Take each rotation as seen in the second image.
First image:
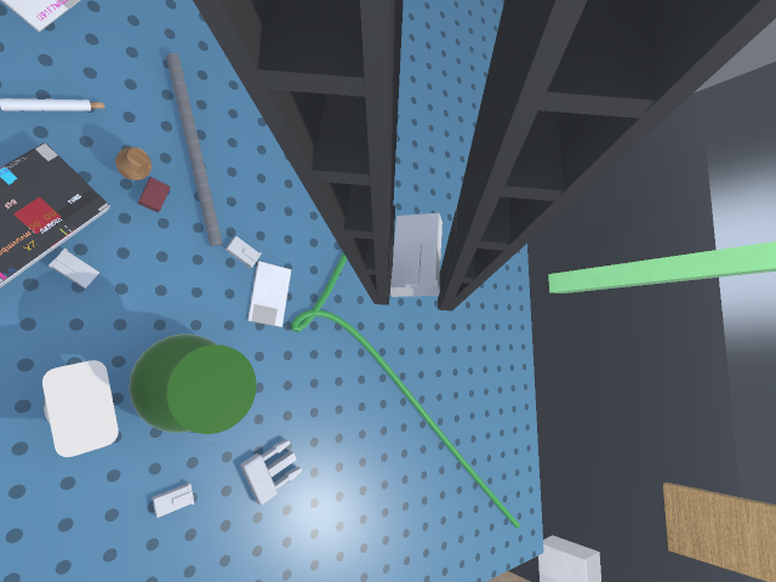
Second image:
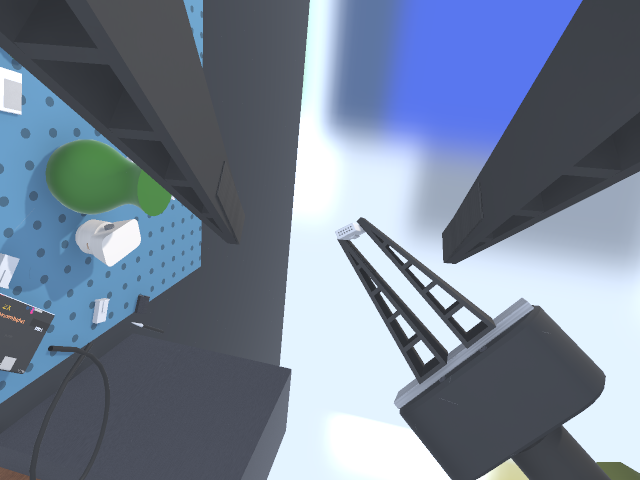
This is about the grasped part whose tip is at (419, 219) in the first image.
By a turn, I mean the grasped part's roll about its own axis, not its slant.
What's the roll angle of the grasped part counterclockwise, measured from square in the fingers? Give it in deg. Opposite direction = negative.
-16
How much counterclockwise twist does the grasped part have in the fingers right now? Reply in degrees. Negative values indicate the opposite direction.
-16
